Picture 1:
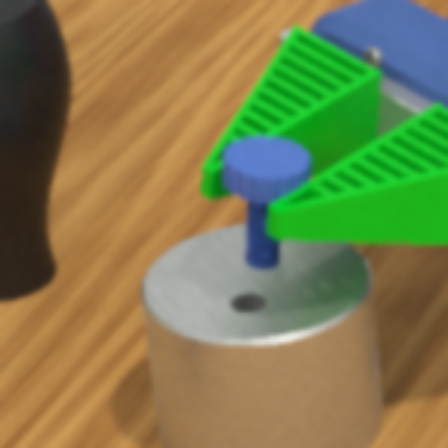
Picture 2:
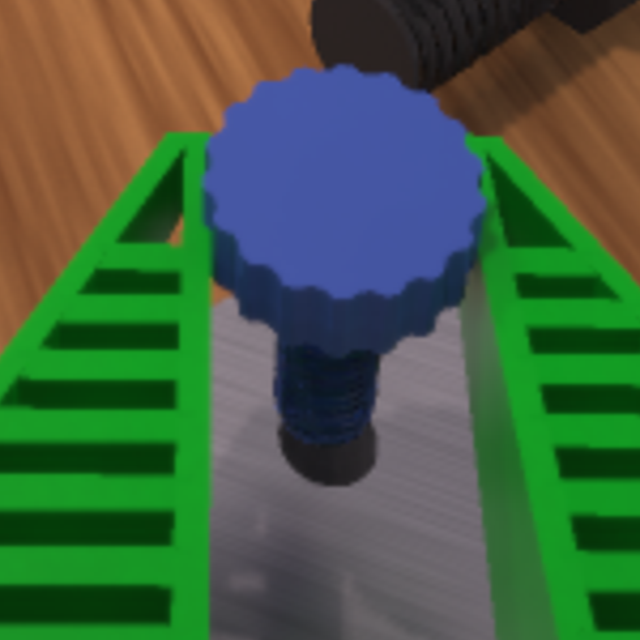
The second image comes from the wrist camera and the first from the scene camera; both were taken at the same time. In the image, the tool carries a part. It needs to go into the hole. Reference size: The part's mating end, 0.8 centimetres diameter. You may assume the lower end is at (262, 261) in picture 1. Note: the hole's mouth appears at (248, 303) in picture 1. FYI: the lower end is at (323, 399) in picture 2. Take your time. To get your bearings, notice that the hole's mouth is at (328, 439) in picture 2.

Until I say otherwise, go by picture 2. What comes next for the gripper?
Swing the part's back end 4.1 degrees right and 6.0 degrees farther from the camera, pivoting on its lower end. Move the part 1.0 mm right and 4.0 mm farther from the camera. Then guide it straight in.
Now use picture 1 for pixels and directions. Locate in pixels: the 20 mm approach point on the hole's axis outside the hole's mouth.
(240, 225)
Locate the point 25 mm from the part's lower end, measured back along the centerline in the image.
(266, 163)
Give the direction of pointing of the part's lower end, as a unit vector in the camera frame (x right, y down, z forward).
[-0.12, 0.77, 0.62]
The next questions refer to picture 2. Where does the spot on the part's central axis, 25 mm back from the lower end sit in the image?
(342, 188)
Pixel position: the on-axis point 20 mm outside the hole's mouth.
(365, 272)
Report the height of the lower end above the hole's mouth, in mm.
9.9 mm
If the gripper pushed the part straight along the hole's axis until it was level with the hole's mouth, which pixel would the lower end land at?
(306, 479)
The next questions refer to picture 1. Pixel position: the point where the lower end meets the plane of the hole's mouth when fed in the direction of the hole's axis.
(266, 299)
